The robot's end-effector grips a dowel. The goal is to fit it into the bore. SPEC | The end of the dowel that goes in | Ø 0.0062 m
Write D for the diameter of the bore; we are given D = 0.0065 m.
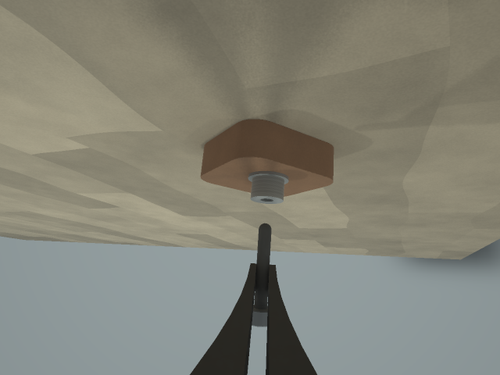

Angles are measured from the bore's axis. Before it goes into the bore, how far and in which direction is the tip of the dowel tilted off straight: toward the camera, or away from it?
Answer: 11° toward the camera

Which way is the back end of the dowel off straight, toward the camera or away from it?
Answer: Away from the camera, by 11°.

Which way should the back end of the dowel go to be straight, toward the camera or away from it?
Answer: Toward the camera, by 11°.
